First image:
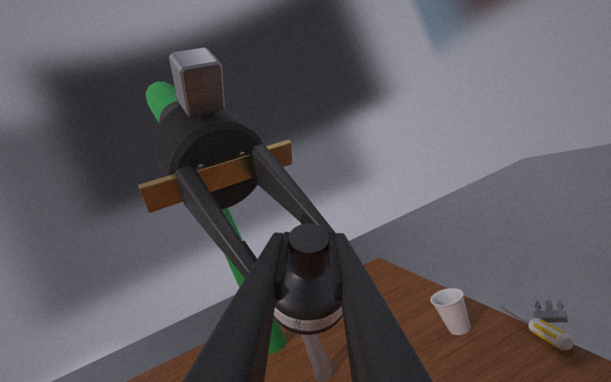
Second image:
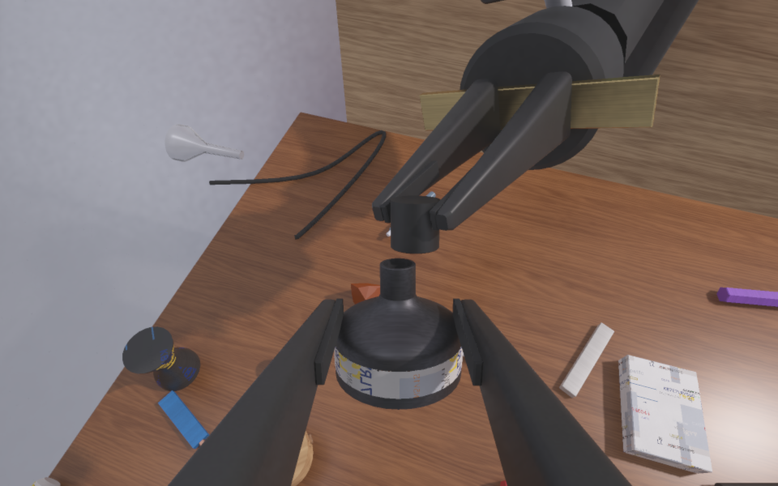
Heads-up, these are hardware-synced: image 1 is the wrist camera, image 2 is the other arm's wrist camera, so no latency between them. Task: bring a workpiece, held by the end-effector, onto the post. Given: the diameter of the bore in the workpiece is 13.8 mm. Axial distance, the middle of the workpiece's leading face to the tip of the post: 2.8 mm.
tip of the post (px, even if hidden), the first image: [307, 248]
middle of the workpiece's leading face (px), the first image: [308, 263]
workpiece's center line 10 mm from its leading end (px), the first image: [308, 248]
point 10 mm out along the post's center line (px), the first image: [307, 234]
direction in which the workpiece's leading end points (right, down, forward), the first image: [0.01, 0.81, 0.59]
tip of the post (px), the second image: [397, 263]
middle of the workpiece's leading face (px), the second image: [414, 246]
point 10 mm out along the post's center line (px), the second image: [397, 234]
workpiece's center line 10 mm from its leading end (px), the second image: [415, 219]
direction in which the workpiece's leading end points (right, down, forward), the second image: [0.01, 0.96, 0.26]
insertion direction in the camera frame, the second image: [0.01, 0.96, 0.26]
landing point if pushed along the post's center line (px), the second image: [414, 254]
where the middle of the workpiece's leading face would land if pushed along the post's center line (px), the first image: [308, 267]
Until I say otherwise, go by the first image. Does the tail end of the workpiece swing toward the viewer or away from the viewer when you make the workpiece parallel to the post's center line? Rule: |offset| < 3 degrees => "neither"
neither
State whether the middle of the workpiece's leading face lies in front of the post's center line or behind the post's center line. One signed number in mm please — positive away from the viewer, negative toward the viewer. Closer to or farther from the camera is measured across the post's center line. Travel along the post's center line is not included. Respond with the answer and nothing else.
-12
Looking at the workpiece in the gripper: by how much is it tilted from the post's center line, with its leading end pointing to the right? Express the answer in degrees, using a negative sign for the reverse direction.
0
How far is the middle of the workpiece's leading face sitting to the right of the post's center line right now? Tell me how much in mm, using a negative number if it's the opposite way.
+1
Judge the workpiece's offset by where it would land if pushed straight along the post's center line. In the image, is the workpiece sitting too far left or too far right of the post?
Right
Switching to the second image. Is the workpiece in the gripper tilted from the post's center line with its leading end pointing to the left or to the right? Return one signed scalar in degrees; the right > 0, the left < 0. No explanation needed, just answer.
0
